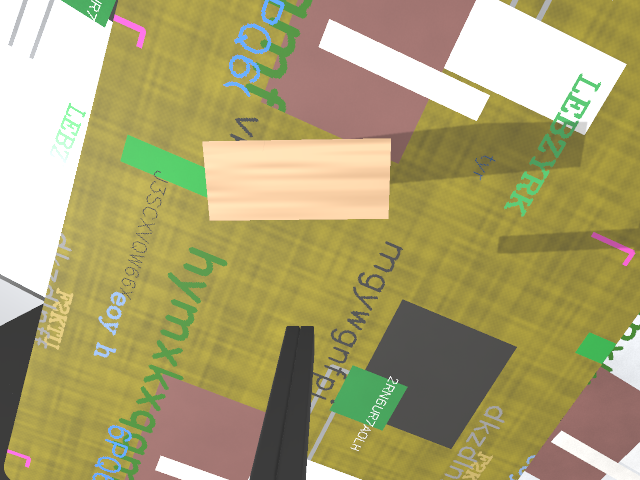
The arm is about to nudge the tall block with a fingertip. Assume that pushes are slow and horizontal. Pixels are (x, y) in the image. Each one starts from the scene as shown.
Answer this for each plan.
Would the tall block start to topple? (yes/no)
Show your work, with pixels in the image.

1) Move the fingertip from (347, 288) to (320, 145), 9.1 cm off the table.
Center of mass: (307, 172)
The push is 9.1 cm up, and the edge of the base is 1.3 cm past the center of mass.
Tipping takes table friction over about 0.1, and most tables have more.
Answer: yes

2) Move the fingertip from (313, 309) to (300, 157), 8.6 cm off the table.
Center of mass: (307, 172)
The push is 8.6 cm up, and the edge of the base is 1.2 cm past the center of mass.
Tipping takes table friction over about 0.1, and most tables have more.
Answer: yes
